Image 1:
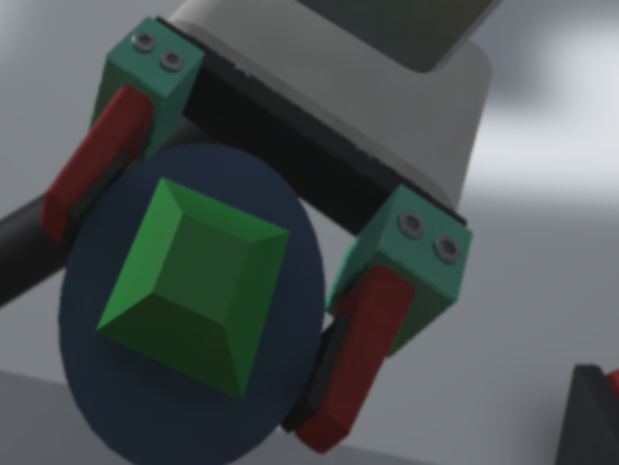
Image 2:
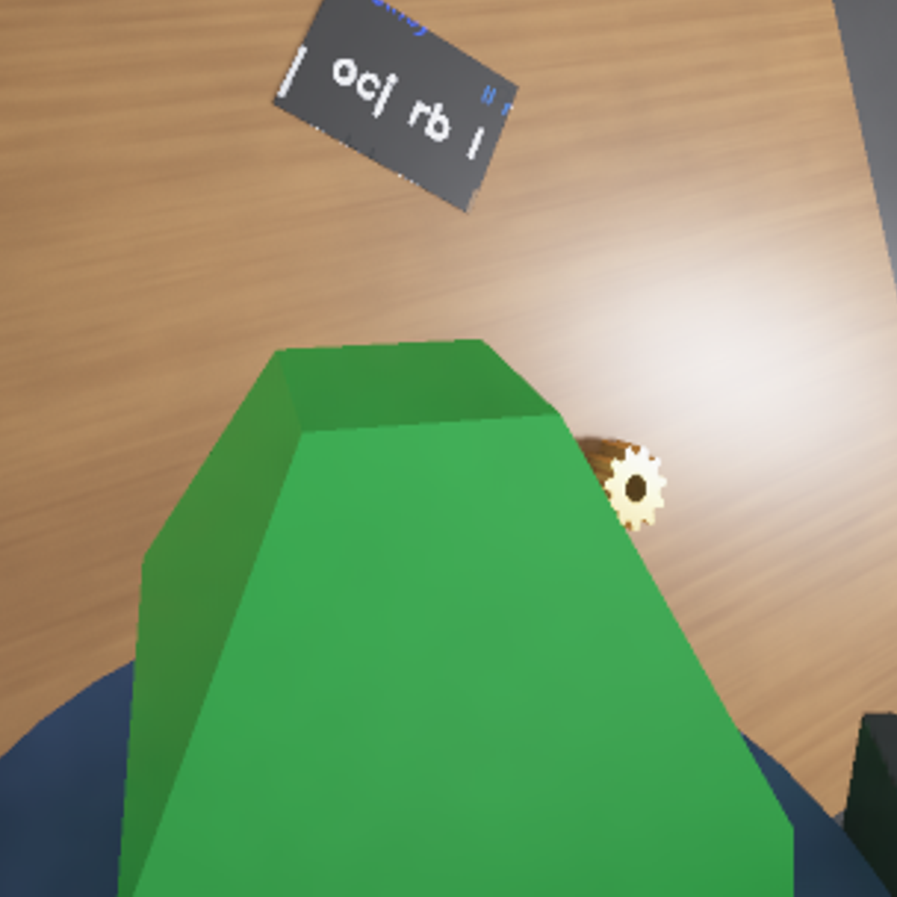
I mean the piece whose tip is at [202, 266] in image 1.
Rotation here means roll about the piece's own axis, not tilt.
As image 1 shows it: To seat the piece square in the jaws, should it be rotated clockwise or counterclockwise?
Clockwise
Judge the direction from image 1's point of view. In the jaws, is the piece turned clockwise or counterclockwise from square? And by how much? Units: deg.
Counterclockwise, 13 degrees
